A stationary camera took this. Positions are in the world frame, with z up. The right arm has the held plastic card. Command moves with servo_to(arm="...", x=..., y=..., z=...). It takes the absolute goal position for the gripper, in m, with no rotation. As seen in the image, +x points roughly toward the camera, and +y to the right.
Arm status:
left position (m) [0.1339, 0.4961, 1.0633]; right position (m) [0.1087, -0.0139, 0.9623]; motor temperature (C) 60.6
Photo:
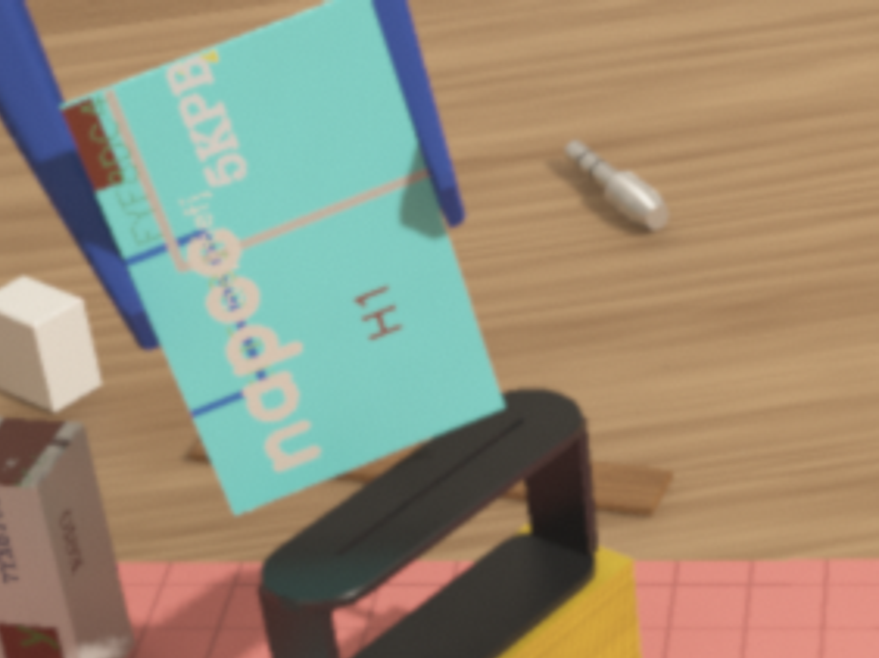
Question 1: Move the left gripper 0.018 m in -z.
servo_to(arm="left", x=0.1339, y=0.4961, z=1.0453)
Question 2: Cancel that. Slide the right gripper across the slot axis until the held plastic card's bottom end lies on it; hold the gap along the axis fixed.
servo_to(arm="right", x=0.1011, y=-0.0040, z=0.9623)
